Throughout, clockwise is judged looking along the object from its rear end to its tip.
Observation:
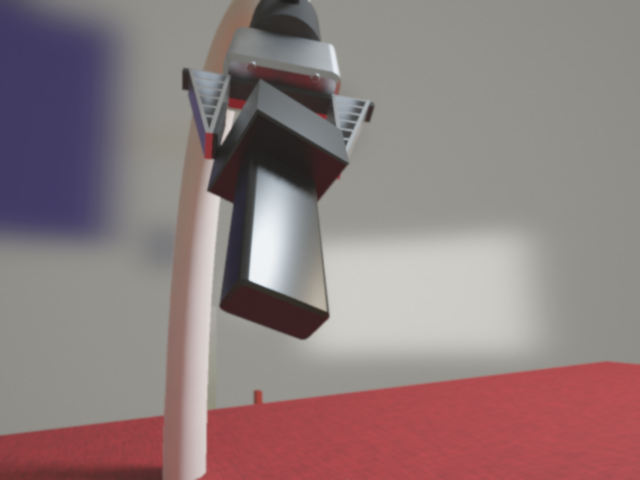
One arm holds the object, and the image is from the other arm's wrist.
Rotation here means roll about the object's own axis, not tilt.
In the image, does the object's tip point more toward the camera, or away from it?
Toward
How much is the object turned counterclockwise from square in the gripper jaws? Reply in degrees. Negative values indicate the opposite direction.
23
